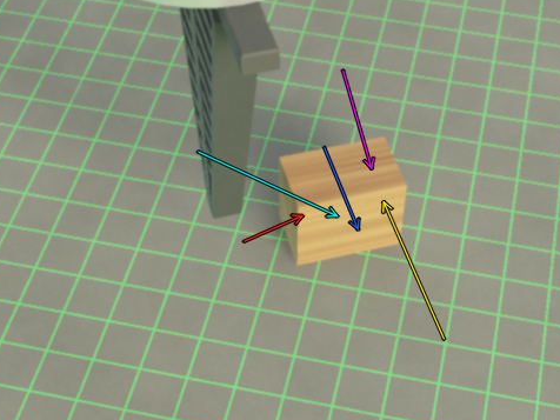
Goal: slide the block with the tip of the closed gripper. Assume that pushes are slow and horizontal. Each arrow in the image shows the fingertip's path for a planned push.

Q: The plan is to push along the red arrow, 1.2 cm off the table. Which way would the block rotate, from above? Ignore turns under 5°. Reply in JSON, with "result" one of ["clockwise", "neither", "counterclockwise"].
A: {"result": "neither"}
